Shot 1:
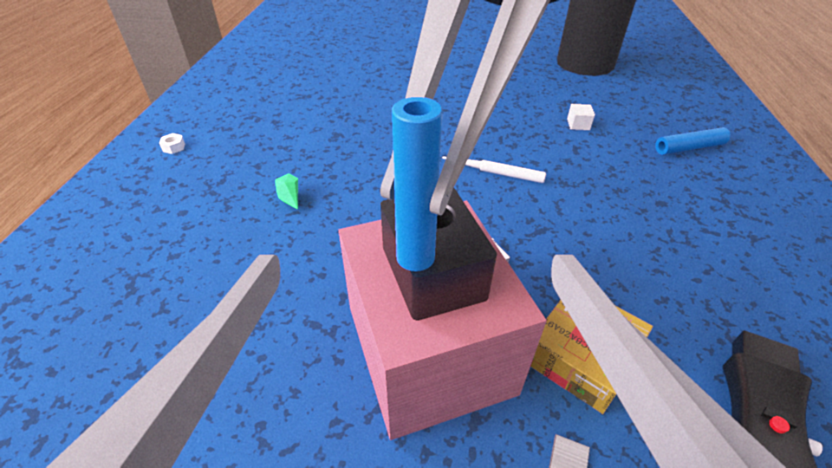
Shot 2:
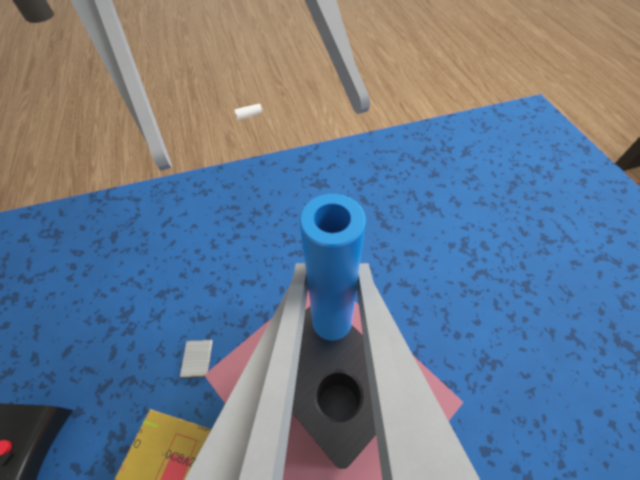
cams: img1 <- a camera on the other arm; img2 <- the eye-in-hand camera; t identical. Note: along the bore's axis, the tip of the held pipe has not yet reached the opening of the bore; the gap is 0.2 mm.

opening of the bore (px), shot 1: (436, 215)
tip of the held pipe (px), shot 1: (415, 256)
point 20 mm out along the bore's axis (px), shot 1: (437, 184)
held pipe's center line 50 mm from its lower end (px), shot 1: (416, 169)
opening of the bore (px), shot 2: (338, 394)
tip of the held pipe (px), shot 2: (332, 320)
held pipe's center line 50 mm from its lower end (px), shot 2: (332, 266)
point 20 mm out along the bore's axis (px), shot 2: (339, 384)
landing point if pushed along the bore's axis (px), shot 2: (332, 321)
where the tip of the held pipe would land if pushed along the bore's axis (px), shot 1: (415, 256)

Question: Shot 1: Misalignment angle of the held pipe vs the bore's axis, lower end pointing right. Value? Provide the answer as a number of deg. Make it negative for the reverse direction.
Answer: +0.1

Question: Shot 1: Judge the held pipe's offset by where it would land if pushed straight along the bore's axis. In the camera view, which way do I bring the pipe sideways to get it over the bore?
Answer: To the right

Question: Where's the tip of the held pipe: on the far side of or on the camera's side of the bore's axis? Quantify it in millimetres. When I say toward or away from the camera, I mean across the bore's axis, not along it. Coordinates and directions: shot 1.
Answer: camera's side, 30 mm
